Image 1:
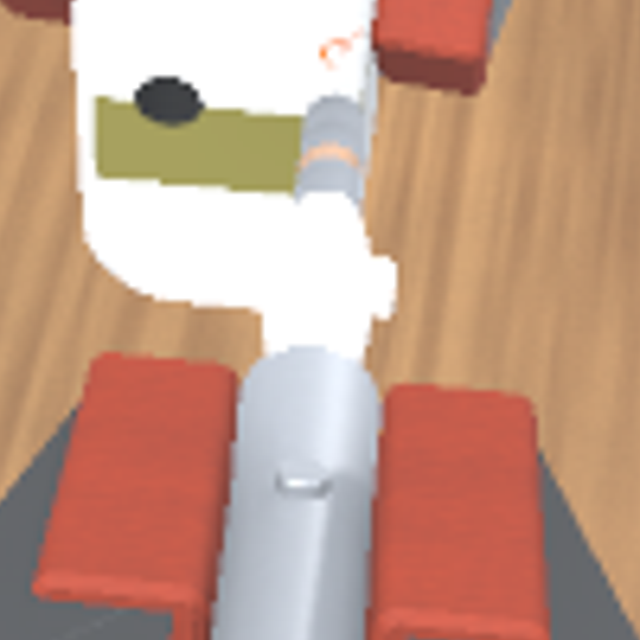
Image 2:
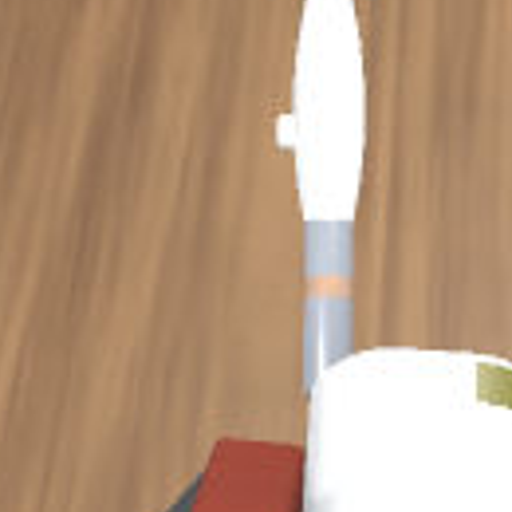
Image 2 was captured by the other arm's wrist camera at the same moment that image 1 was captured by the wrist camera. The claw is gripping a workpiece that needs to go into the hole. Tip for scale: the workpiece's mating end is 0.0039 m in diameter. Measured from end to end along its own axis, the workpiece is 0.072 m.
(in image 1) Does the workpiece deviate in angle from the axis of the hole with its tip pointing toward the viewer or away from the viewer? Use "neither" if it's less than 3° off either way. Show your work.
If it were straight, the workpiece would be seen about 45° from end-on
It's seen about 24° from end-on
Its rear end leans 45 - 24 = 21° toward the viewer, so its tip points away from the viewer
Final answer: Away
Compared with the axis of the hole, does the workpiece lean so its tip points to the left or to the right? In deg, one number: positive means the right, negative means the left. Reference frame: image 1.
-1
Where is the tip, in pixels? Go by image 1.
[334, 121]
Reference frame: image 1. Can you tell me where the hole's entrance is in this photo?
[168, 101]
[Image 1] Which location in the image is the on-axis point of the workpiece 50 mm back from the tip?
[295, 553]
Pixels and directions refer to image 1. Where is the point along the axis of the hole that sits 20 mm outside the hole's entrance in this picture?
[117, 336]
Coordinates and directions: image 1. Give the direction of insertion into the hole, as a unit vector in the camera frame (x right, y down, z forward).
[0.15, -0.67, 0.73]
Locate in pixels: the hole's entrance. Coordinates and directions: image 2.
[459, 412]
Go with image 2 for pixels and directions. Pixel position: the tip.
[328, 394]
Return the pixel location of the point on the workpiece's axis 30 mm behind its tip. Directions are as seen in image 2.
[328, 41]
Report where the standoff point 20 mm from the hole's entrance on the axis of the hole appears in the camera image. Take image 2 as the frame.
[461, 208]
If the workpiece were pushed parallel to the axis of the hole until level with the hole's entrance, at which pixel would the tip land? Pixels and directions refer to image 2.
[327, 402]
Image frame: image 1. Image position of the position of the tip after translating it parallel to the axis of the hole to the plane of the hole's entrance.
[336, 113]
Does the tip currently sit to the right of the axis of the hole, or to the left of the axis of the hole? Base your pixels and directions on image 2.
Left
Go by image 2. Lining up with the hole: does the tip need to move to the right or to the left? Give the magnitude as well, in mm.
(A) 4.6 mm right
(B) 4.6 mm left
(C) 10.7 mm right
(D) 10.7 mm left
C
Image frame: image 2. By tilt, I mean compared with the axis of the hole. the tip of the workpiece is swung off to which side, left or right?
right
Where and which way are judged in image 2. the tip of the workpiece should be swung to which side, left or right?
left
